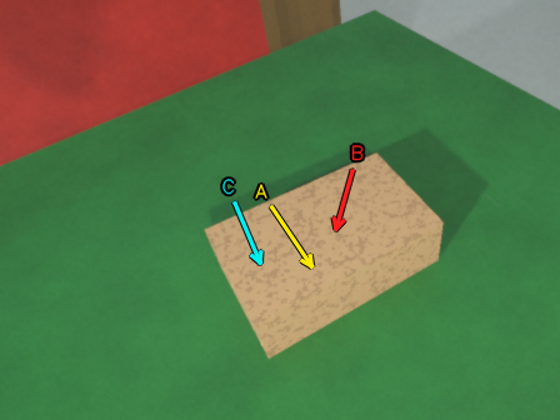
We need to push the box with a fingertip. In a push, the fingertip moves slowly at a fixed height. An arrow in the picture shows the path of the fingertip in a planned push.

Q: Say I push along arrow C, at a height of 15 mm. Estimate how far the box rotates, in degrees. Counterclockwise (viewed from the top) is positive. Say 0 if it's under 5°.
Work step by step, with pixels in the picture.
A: The push goes from (234, 202) to (260, 262).
In the picture, it goes mostly down.
The center of mass is at (327, 245).
The push's line passes left of the center of mass.
Pushing down, left of the center of mass, turns it counterclockwise.
Answer: 23
